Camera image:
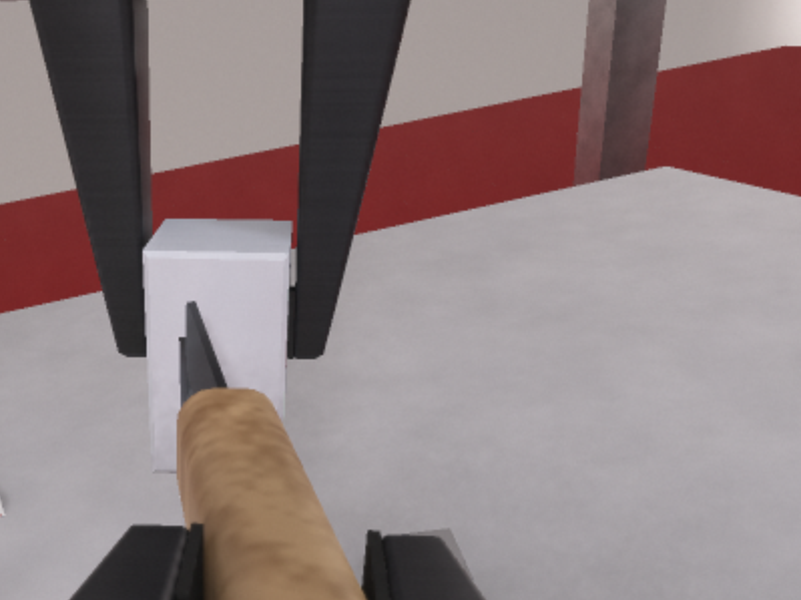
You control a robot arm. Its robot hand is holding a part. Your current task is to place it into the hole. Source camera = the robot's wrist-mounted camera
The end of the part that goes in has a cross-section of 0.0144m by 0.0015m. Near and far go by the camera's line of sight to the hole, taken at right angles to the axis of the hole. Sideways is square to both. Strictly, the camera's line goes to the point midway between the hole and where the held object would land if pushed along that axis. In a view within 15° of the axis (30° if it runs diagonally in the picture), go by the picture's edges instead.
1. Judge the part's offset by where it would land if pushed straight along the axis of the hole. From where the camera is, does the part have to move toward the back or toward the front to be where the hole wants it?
back

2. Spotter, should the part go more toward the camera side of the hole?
No

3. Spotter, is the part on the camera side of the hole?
Yes

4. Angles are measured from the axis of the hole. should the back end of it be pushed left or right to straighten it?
left

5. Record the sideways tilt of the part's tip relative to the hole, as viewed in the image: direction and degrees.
Left, 11°
